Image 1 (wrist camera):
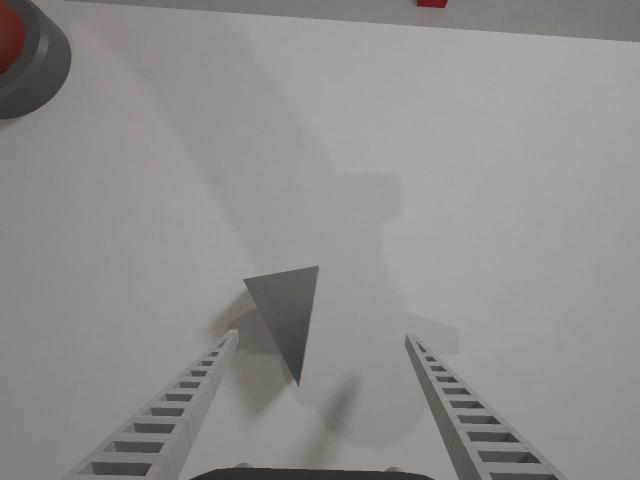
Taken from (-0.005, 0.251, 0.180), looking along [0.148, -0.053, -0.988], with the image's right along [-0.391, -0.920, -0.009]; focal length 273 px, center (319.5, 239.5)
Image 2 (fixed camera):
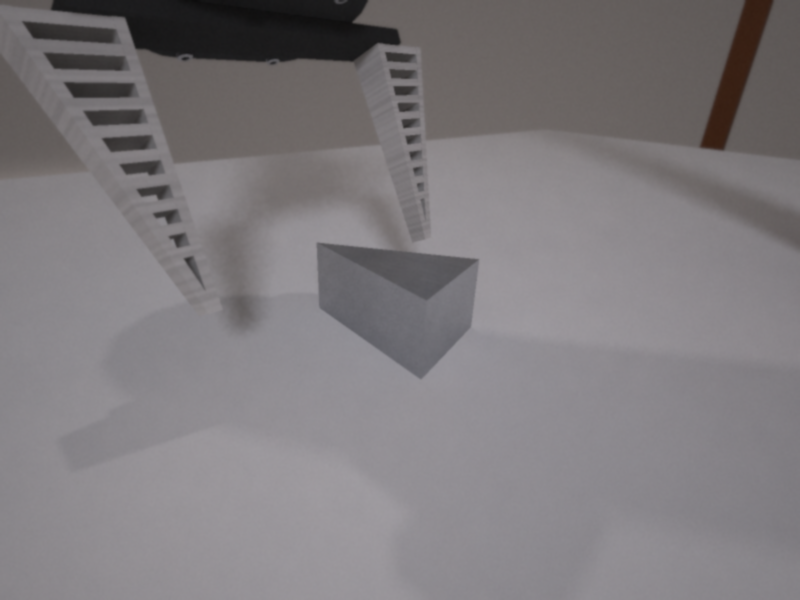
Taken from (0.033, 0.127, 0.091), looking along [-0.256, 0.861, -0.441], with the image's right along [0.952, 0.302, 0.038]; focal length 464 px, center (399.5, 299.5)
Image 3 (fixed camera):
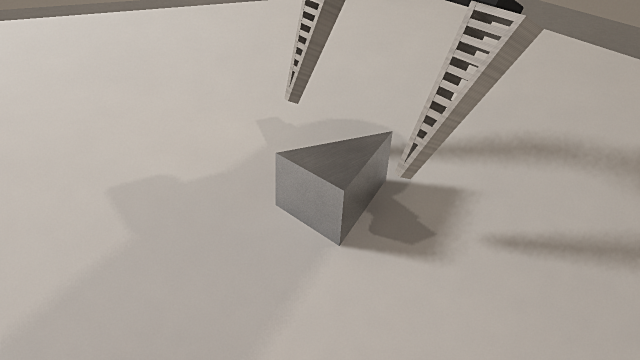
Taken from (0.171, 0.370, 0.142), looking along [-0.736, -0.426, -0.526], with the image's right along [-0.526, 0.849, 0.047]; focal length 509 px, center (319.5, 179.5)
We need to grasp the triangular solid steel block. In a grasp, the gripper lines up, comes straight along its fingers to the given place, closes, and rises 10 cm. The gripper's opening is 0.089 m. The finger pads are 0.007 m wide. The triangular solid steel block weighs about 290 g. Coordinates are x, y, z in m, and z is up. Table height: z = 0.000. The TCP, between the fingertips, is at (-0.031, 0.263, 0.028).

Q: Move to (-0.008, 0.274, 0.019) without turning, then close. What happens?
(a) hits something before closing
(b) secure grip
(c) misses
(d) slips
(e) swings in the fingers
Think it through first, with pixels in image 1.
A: Open fingertips: (212, 301) and (366, 304)
Their height above the table: 0.019 m
Way in: clear.
The fingers overlap it by 0.013 m from their tips.
Width at the pads: 0.032 m
Once gripped, the pads press on it about 20° from head-on.
Weight: about 290 g
Center of mass: (289, 306)
The pads can hold that.
Answer: b
